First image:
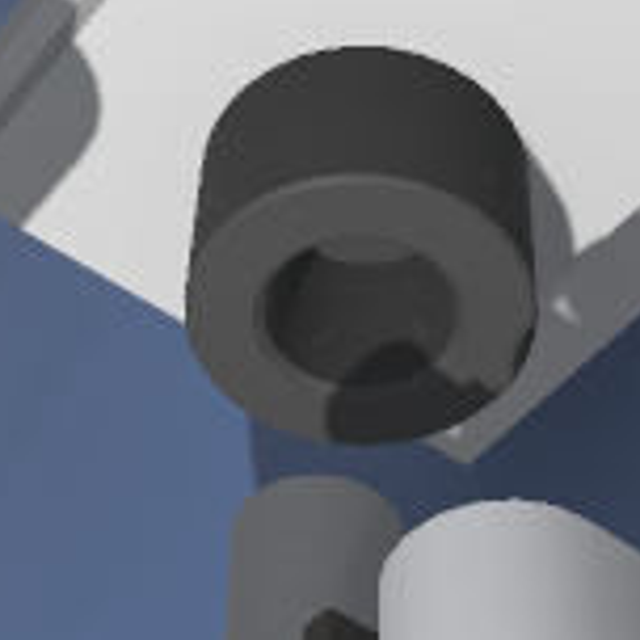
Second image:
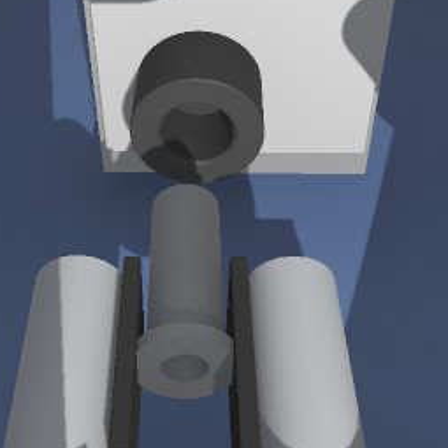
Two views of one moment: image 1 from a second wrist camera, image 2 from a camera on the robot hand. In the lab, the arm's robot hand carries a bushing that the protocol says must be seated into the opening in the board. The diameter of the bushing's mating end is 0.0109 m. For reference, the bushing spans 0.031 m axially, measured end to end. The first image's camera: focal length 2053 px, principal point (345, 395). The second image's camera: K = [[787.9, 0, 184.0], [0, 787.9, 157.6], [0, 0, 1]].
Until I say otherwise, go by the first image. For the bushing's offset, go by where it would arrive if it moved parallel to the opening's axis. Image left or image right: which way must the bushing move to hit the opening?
Image right
